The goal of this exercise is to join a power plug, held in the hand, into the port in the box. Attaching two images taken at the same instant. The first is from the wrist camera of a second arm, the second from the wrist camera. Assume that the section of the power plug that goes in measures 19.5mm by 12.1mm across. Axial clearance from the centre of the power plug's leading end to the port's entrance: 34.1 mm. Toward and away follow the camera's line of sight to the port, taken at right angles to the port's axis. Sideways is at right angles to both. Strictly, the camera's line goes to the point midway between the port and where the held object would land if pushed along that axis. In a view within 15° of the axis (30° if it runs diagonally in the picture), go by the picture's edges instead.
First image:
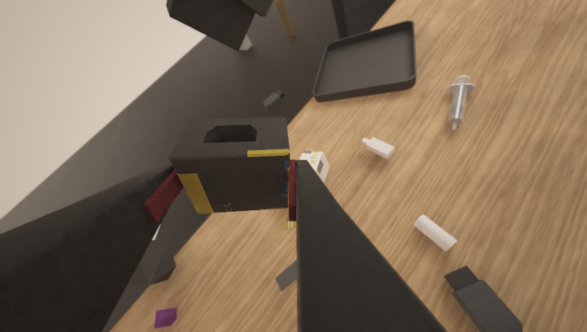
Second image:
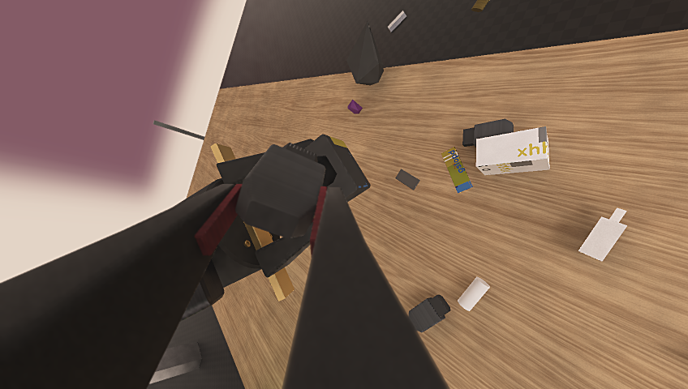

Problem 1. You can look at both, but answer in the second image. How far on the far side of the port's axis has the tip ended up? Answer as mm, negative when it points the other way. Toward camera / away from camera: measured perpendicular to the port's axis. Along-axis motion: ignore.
-2.8
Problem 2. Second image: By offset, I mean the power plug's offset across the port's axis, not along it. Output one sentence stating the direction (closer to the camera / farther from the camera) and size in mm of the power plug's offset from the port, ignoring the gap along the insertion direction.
The power plug is 2.8 mm closer to the camera.
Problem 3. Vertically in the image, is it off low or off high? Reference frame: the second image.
High
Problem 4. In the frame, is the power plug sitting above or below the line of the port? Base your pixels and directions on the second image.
Above
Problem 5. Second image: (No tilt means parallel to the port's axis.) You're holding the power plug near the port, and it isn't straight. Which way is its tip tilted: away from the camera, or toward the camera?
away
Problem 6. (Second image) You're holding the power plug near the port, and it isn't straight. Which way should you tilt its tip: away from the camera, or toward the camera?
toward
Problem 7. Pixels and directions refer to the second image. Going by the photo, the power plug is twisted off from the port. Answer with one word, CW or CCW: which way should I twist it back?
CW
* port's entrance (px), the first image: (231, 133)
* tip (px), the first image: (203, 27)
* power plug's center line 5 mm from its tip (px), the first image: (209, 10)
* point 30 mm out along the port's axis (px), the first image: (212, 47)
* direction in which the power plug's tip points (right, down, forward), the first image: [-0.56, 0.64, 0.52]
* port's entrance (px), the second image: (324, 170)
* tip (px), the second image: (299, 158)
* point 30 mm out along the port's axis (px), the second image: (298, 169)
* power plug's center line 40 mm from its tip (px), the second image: (278, 205)
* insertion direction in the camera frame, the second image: [0.36, -0.09, 0.93]
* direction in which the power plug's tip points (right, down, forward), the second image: [0.02, -0.54, 0.84]
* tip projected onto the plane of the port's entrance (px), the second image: (328, 161)
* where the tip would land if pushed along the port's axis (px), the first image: (227, 126)
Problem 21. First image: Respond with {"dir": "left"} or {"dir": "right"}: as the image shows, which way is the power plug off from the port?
{"dir": "left"}
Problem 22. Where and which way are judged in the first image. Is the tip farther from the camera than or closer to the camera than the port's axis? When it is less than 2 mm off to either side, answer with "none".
farther
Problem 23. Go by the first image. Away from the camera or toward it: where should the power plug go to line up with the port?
Toward it
